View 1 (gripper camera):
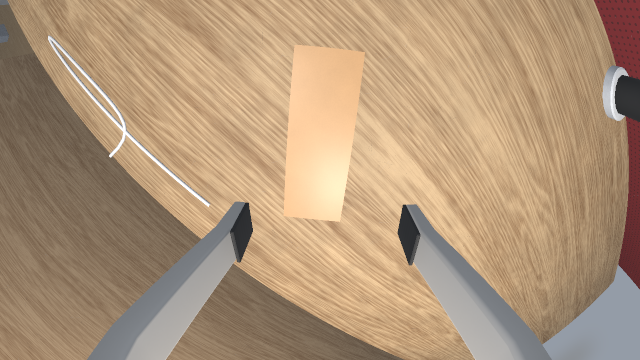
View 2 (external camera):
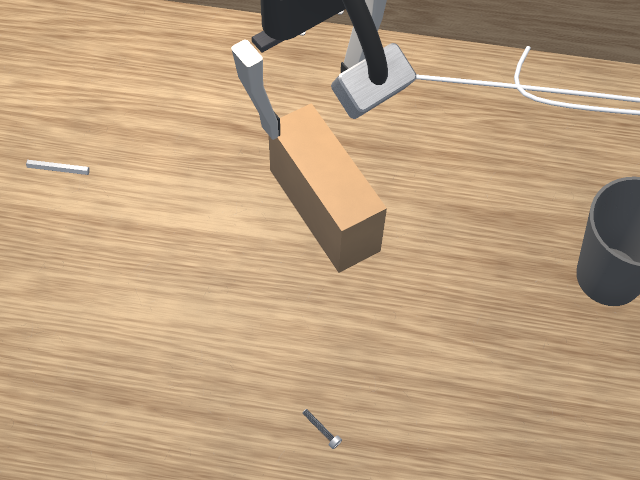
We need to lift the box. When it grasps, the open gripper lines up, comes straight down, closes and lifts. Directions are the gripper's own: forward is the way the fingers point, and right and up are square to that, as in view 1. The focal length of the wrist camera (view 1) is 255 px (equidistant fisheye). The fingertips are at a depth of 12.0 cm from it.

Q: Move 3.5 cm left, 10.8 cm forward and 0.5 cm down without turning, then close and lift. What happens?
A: A finger hits the box on the way in.

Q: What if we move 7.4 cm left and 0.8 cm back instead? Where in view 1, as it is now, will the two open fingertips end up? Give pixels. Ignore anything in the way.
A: [130, 216] and [245, 226]

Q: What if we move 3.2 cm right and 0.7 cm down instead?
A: [316, 230] and [453, 227]

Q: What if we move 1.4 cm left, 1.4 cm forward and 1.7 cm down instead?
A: [239, 227] and [366, 230]

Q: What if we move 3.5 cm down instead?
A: [260, 267] and [389, 269]

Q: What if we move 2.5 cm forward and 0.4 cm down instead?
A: [263, 198] and [388, 200]

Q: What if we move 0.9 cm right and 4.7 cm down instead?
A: [277, 282] and [399, 282]

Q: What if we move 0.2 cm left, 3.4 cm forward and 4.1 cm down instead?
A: [268, 239] and [375, 241]

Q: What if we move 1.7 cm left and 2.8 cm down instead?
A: [230, 256] and [361, 261]
